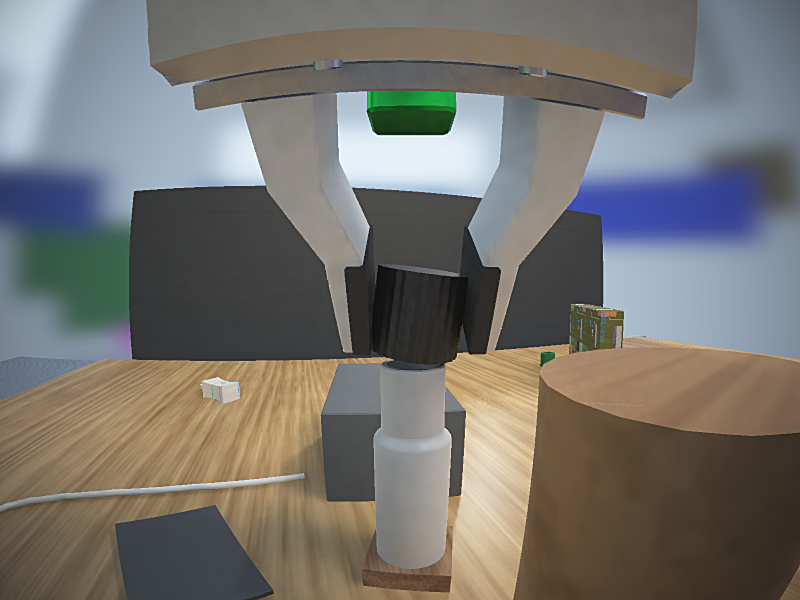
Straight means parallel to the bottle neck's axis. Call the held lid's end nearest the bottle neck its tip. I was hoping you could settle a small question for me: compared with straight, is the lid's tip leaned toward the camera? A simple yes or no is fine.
No

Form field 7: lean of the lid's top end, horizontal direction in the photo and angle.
Right, 7°

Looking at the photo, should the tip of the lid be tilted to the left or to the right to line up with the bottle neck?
To the right.
